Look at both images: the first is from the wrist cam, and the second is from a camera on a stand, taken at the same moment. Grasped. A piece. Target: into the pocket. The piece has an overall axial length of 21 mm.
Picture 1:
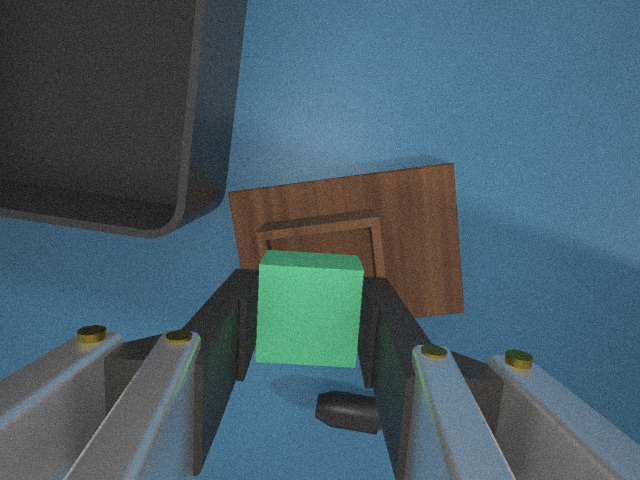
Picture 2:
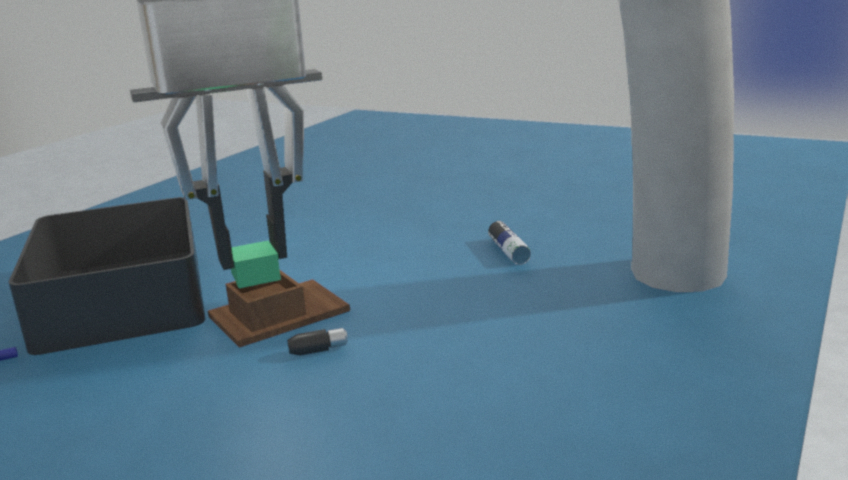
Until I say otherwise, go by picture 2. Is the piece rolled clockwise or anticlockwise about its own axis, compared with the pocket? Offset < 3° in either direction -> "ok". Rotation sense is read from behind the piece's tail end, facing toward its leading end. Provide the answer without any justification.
Clockwise
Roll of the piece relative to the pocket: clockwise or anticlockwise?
Clockwise
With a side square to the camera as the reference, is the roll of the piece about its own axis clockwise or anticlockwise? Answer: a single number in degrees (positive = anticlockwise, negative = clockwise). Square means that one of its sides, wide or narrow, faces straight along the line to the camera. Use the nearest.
9
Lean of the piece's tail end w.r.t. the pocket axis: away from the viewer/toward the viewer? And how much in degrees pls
0°
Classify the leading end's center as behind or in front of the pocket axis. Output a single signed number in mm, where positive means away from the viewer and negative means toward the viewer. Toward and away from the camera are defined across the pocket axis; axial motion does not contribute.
-2.8
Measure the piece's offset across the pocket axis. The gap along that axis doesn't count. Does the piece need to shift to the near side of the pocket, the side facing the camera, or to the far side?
far
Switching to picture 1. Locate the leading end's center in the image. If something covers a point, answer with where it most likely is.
(309, 296)
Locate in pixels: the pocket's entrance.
(325, 284)
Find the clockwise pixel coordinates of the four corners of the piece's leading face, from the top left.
(267, 249), (357, 255), (350, 340), (263, 335)
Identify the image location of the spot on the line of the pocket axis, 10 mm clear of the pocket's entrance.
(325, 292)
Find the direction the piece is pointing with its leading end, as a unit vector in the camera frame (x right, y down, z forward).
[0.00, -0.19, 0.98]
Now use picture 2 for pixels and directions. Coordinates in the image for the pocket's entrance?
(263, 285)
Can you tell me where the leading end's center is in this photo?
(255, 276)
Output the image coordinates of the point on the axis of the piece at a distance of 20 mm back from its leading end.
(252, 251)
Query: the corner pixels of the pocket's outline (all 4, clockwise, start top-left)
(230, 283), (276, 270), (297, 286), (249, 300)
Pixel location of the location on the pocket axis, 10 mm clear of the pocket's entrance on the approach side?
(262, 272)
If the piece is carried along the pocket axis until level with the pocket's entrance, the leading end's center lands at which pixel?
(257, 287)
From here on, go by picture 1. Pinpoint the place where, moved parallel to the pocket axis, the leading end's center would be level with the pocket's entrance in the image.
(310, 288)
